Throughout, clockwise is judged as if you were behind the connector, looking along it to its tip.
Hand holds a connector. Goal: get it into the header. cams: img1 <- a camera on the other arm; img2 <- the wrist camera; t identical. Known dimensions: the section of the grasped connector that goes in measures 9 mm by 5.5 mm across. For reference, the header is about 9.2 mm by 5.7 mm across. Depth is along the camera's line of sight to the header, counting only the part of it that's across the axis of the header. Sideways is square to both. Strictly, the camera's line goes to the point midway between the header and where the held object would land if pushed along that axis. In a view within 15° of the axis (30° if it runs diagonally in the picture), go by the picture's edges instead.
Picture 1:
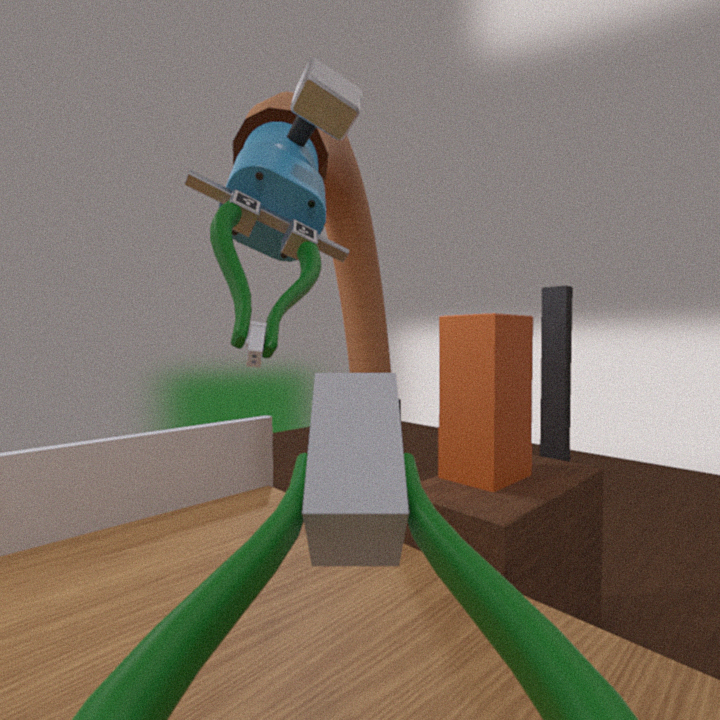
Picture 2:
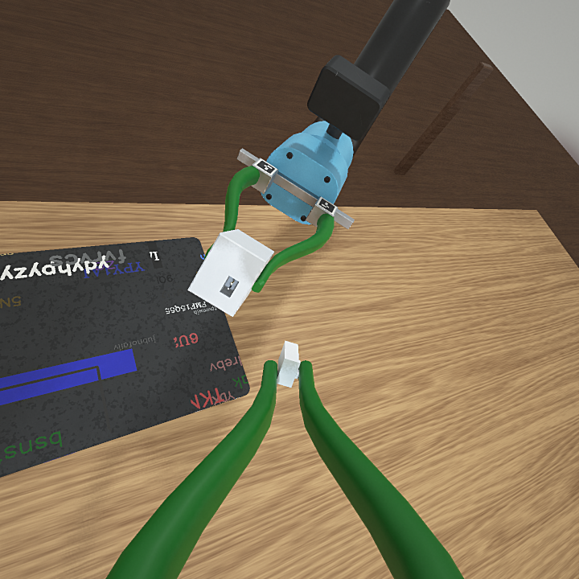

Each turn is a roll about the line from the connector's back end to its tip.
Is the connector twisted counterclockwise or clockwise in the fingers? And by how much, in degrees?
clockwise, 17.7 deg

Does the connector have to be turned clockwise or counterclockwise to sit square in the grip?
counterclockwise

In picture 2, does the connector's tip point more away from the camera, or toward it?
away
